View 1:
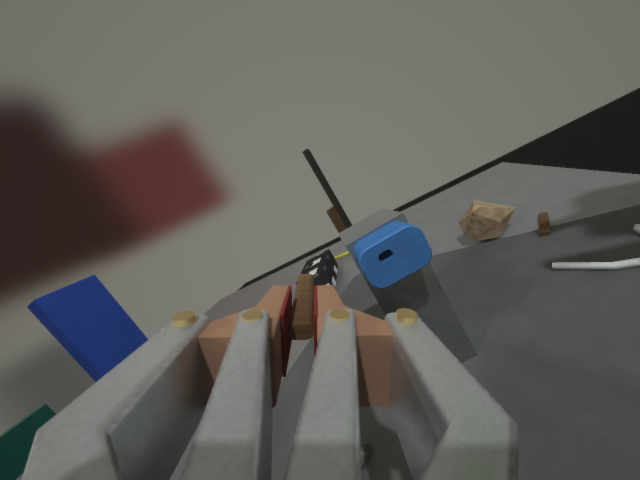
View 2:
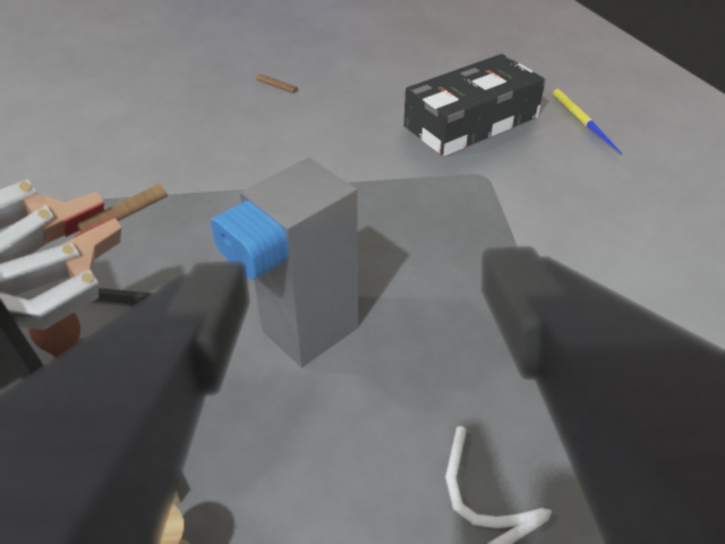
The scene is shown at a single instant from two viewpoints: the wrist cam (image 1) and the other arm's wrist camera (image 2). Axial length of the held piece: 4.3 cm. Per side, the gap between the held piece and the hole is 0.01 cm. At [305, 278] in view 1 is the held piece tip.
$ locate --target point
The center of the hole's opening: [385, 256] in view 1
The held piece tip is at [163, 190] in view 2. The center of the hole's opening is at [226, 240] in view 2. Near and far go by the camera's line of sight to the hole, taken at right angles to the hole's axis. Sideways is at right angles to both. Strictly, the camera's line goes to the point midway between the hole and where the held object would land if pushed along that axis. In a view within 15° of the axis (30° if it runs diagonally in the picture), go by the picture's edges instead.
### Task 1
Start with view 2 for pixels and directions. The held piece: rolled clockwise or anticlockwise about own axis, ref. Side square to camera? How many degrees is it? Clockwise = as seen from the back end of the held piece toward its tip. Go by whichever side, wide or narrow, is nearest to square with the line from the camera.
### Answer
Can't tell exactly from this view: somewhere between 7° anticlockwise and 41° anticlockwise. A closer look or another angle would help.
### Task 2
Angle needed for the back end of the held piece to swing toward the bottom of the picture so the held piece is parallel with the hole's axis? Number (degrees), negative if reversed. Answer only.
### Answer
-1
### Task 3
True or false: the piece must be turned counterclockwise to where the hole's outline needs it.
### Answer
True
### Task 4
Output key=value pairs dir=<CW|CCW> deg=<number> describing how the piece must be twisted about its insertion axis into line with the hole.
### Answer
dir=CCW deg=31
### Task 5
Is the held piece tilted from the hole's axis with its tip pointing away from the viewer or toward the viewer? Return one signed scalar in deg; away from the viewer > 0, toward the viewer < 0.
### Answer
+1
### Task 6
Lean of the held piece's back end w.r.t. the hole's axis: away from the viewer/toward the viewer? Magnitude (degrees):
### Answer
1° toward
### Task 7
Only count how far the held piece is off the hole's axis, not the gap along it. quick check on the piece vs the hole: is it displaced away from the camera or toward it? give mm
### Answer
away from the camera, 20.2 mm
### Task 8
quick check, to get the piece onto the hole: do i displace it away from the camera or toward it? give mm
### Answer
toward the camera, 20.2 mm
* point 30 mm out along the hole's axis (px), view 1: [409, 277]
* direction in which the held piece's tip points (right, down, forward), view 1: [-0.03, -0.18, 0.98]
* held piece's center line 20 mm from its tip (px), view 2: [126, 208]
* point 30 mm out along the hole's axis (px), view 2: [171, 270]
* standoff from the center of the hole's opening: 8.5 mm
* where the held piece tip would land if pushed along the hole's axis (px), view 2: [178, 182]
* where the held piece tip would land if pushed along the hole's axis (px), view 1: [306, 272]
